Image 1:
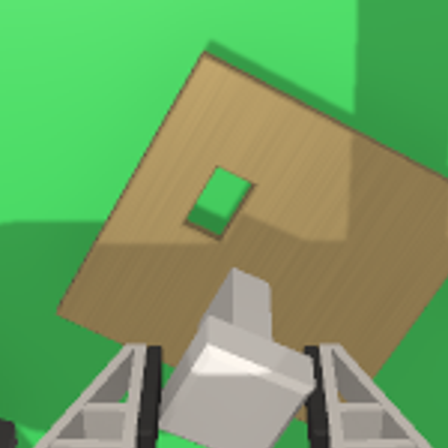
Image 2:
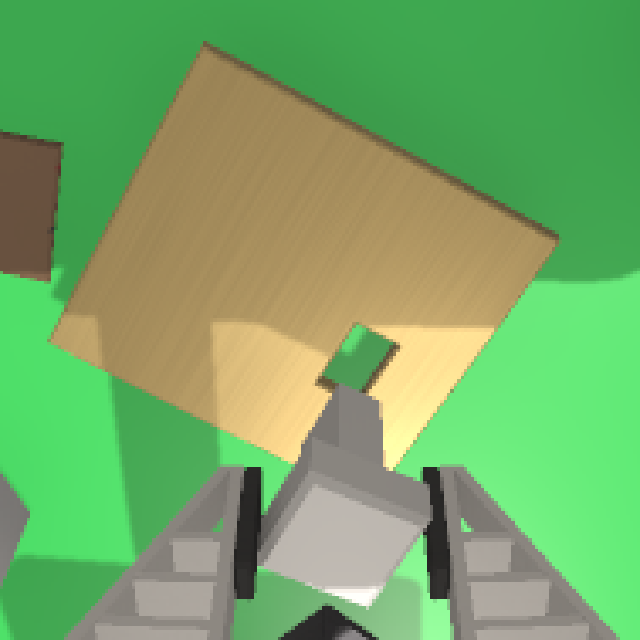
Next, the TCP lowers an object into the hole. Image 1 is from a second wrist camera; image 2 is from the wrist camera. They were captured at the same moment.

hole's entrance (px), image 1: (219, 206)
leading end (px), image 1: (233, 303)
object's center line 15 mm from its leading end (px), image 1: (234, 361)
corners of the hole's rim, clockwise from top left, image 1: (217, 167), (255, 186), (220, 243), (183, 225)
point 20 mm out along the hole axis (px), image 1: (223, 264)
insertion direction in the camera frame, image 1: [-0.04, -0.35, 0.94]
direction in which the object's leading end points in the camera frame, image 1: [0.00, -0.37, 0.93]
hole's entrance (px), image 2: (357, 365)
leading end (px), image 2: (340, 423)
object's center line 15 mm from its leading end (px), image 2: (340, 488)
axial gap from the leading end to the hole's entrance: 2.31 cm
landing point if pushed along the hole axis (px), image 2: (347, 336)
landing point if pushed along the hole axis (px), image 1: (227, 232)
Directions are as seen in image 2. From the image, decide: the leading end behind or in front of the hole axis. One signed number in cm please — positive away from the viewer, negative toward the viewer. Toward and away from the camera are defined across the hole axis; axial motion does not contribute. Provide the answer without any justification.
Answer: -0.50
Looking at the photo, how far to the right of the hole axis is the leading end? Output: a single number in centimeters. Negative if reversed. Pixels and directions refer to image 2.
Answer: -0.18
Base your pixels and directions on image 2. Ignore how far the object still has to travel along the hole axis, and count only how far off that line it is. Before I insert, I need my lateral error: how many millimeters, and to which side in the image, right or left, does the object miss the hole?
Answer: 1.8 mm, left
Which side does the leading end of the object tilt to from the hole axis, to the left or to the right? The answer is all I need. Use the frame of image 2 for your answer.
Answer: left
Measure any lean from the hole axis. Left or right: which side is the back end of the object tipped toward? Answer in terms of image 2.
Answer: Right
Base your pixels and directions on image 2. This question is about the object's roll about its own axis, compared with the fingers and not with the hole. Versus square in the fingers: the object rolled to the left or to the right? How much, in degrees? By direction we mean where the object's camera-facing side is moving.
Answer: 27.2° right
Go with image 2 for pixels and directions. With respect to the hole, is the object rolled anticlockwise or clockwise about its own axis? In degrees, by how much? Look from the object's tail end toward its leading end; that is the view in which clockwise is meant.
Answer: 2.2° anticlockwise
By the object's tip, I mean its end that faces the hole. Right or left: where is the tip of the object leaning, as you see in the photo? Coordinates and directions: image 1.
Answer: right
